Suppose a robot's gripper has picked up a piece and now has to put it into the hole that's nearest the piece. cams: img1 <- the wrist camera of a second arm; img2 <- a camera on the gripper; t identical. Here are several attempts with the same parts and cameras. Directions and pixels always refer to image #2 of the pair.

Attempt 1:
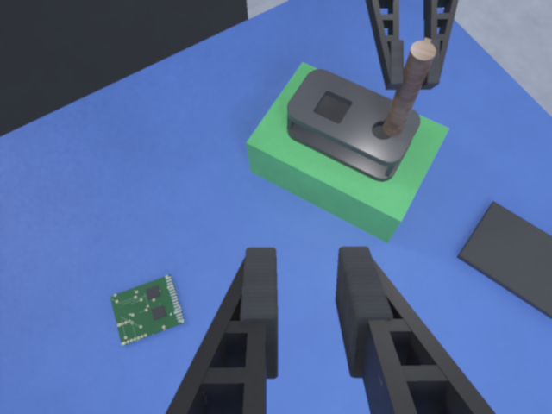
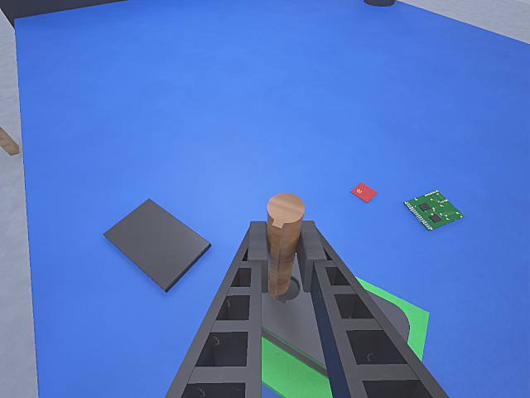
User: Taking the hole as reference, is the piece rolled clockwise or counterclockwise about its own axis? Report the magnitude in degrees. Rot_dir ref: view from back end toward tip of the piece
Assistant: 6° counterclockwise

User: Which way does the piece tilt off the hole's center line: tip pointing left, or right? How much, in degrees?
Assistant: 0°
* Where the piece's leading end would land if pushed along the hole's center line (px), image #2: (277, 285)
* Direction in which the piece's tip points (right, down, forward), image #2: [0.00, 0.61, 0.79]

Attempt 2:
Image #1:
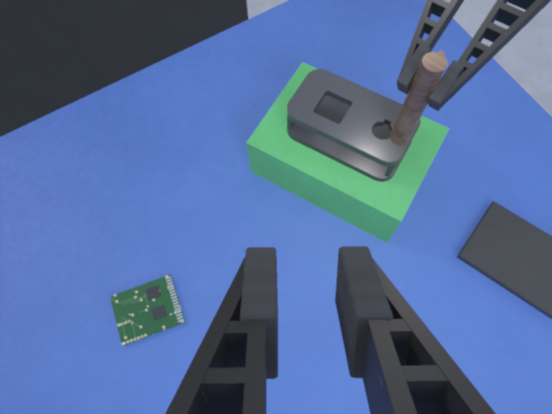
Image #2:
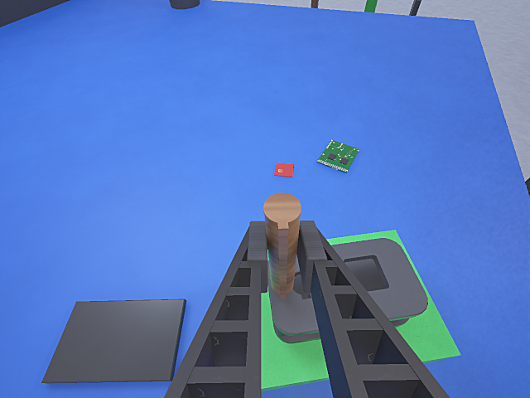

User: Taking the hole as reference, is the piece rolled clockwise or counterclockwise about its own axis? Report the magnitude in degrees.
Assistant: 8° clockwise

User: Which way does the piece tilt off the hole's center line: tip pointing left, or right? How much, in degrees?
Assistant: 1° right

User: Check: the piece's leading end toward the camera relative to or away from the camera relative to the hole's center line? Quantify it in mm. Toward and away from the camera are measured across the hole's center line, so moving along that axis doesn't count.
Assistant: 3.3 mm toward
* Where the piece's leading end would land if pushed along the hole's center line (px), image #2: (282, 284)
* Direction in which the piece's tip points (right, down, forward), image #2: [0.05, 0.61, 0.79]
